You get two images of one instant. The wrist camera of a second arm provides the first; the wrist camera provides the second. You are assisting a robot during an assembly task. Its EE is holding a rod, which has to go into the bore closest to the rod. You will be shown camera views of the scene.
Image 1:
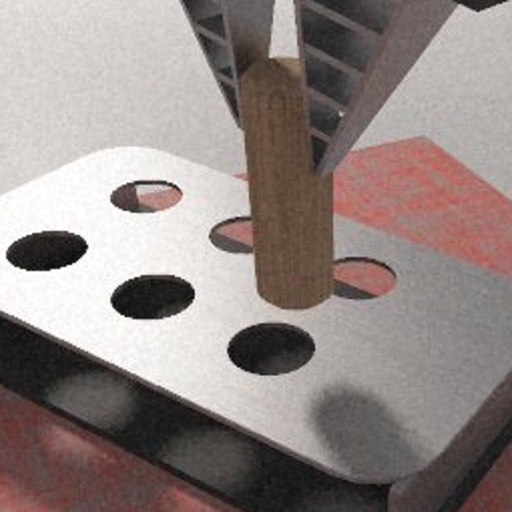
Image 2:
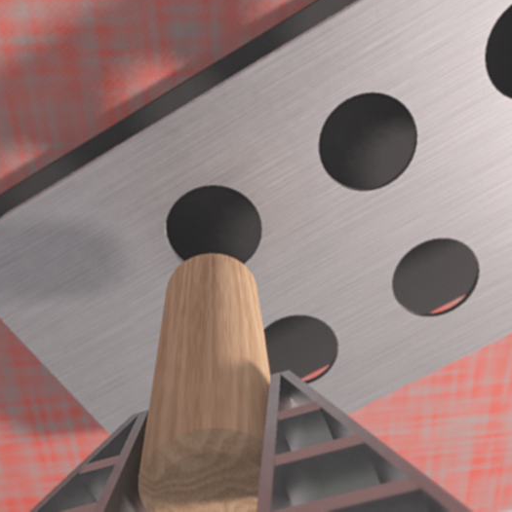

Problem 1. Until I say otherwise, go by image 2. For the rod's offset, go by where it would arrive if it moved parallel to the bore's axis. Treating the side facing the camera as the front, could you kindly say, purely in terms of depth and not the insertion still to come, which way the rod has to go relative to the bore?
Toward the front

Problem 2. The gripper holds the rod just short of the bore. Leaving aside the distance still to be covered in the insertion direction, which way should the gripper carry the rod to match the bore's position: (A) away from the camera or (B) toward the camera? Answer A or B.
B

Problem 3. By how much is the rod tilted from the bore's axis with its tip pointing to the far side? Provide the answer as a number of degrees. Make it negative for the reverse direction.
0

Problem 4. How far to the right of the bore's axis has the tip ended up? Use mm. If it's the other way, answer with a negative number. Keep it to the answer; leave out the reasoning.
-0.5

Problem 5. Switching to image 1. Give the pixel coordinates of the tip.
[295, 292]

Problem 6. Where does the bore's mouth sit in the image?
[271, 347]

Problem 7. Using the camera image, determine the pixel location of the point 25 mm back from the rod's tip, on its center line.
[291, 203]

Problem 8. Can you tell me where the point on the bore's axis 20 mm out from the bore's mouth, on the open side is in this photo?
[266, 283]

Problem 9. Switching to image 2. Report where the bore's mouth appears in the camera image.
[214, 231]

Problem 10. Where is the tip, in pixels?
[212, 290]

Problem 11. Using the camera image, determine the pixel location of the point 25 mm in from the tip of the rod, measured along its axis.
[212, 357]

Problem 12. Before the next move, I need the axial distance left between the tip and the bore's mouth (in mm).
15.7

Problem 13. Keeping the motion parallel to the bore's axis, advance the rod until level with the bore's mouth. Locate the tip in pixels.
[212, 258]

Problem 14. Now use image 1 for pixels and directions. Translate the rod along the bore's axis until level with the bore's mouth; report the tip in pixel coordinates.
[298, 342]
